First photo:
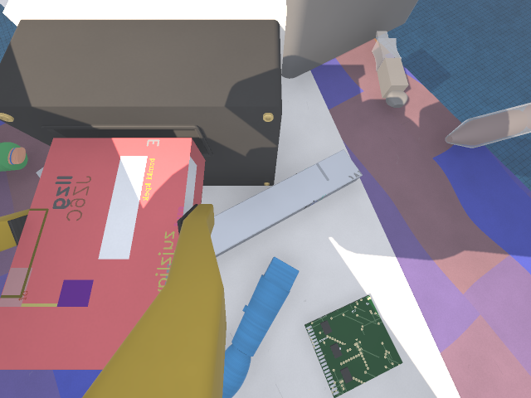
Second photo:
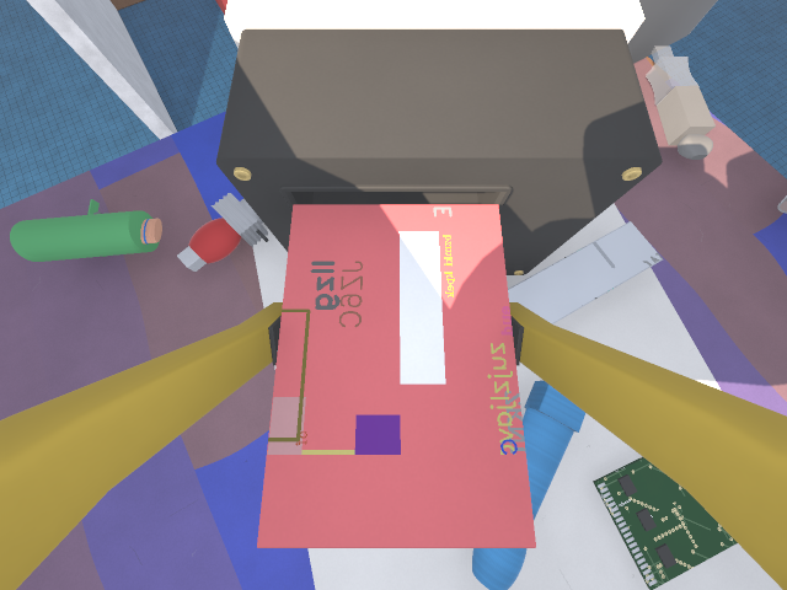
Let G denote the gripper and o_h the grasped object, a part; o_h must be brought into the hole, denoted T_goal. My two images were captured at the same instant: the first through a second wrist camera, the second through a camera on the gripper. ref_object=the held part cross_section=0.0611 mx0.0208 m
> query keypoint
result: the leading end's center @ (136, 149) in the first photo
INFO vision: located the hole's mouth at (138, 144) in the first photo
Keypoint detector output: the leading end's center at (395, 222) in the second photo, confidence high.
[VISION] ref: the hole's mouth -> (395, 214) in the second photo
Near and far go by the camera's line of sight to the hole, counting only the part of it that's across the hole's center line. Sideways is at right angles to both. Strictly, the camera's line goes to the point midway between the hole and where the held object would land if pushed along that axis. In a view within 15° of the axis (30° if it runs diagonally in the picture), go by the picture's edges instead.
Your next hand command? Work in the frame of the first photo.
It's lined up and straight, so guide it straight in.
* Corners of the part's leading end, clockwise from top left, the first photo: (53, 137), (191, 137), (205, 159), (92, 159)
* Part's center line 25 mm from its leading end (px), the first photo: (127, 198)
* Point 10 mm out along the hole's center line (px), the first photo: (134, 163)
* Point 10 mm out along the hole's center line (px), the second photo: (395, 241)
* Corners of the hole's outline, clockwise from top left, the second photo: (289, 193), (501, 193), (480, 230), (310, 230)
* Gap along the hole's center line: 3.0 mm
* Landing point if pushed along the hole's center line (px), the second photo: (395, 214)
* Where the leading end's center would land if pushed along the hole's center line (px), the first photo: (138, 144)
